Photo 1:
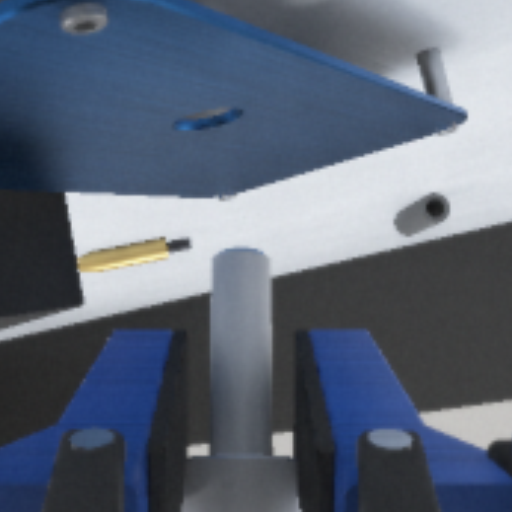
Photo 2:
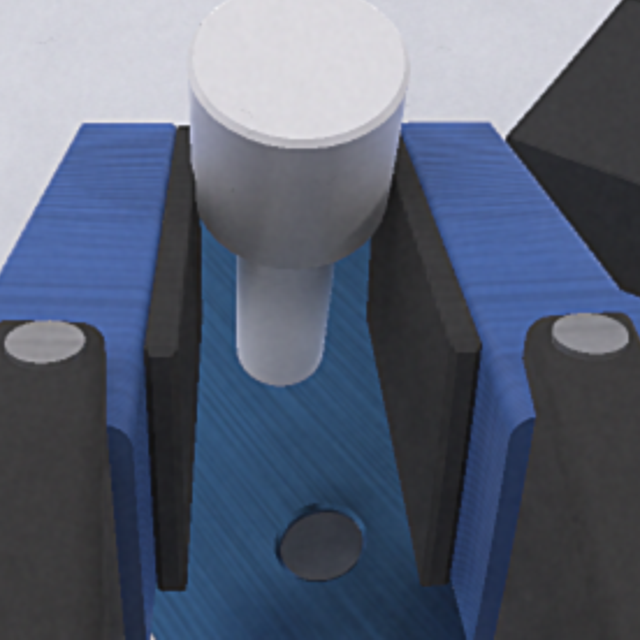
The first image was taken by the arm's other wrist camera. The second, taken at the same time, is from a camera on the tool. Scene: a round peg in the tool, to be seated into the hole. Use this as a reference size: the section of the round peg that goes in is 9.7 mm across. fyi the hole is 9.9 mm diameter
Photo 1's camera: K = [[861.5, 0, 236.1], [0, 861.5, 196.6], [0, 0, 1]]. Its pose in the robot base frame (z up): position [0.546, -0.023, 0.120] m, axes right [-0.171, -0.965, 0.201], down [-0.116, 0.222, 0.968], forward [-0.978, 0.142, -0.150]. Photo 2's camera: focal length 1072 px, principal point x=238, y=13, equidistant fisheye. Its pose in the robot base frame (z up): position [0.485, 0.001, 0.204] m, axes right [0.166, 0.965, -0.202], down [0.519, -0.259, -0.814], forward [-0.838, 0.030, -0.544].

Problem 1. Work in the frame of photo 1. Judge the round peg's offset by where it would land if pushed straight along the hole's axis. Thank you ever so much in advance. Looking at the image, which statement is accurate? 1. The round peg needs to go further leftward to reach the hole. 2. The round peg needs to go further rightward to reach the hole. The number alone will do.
1
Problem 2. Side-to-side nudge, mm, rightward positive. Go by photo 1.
-0.9 mm
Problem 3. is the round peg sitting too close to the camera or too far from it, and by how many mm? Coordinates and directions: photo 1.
too far from the camera, 14.9 mm
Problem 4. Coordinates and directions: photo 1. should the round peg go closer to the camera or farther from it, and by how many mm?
closer to the camera, 14.9 mm
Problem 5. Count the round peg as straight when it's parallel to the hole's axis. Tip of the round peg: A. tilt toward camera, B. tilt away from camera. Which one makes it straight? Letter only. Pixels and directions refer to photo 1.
A
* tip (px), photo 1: x=240, y=254
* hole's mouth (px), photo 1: x=207, y=119
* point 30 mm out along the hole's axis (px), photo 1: x=248, y=317
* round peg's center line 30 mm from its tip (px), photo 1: x=240, y=444
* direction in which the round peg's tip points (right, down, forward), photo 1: [0.00, -0.94, 0.34]
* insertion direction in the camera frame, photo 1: [-0.20, -0.97, 0.15]
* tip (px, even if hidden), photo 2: x=279, y=351
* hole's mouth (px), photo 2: x=320, y=541
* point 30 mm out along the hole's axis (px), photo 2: x=275, y=403
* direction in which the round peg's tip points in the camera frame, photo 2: [0.00, 0.71, 0.71]
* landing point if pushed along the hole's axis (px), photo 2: x=306, y=442
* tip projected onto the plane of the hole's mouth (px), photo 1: x=217, y=139
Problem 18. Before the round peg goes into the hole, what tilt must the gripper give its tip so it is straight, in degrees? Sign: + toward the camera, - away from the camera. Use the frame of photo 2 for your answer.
+14°
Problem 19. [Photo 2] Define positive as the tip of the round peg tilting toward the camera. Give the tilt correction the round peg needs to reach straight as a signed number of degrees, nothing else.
14
